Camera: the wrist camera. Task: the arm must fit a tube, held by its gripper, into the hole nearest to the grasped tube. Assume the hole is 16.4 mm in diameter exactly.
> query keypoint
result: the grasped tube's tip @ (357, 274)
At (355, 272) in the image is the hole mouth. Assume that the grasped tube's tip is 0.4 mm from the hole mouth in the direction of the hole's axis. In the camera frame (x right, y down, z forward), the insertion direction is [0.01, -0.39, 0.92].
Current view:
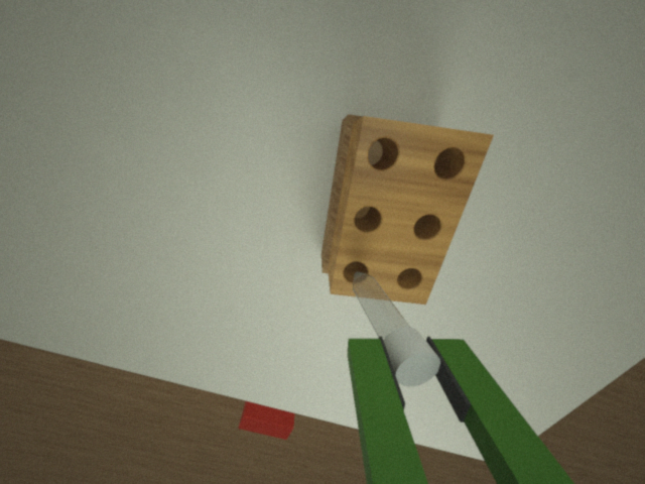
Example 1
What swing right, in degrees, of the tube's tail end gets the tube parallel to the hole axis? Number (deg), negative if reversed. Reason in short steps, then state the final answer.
Tip at (357, 274)
50 mm back along its center line: (391, 328)
If it were straight, that would be at (375, 330)
The difference has a component of 16.2 px right
At about 2.18 px/mm, that's 16.2 / 2.18 = 7.4 mm
Its tail end leans asin(7.4 / 50) = 9° that way, so its tip points left
Answer: -9

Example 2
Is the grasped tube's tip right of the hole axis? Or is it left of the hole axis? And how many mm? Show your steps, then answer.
Tip at (357, 274), hole at (355, 272)
Gap along the axis ≈ 0.4 mm
Pushed straight in, it lands at (357, 273)
Its miss has a component of 1.1 px right
Scale that way ≈ 1.51 px/mm
Offset = 1.1 / 1.51 = 0.7 mm
Answer: right, 0.7 mm
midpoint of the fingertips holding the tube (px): (402, 343)
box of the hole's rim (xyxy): [343, 262, 367, 283]
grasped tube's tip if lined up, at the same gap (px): (355, 273)
